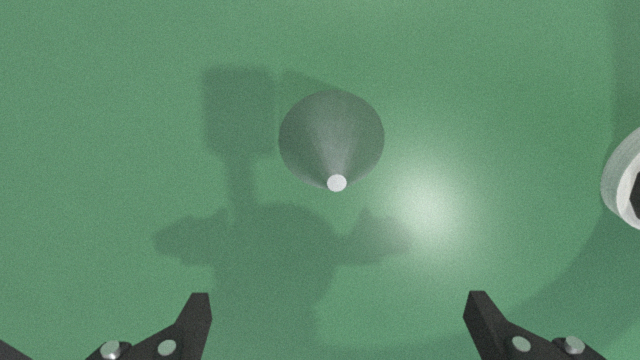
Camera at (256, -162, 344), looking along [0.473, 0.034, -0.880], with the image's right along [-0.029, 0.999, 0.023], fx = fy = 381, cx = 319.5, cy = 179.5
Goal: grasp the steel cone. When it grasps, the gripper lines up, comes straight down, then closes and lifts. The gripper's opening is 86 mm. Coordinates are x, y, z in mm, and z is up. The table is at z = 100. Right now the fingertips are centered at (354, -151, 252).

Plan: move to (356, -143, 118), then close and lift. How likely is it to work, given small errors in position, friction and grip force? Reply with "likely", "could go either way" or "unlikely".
could go either way

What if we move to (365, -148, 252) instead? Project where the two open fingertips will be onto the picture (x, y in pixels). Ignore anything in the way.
(221, 329) and (466, 326)

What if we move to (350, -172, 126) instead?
(222, 145) and (361, 145)
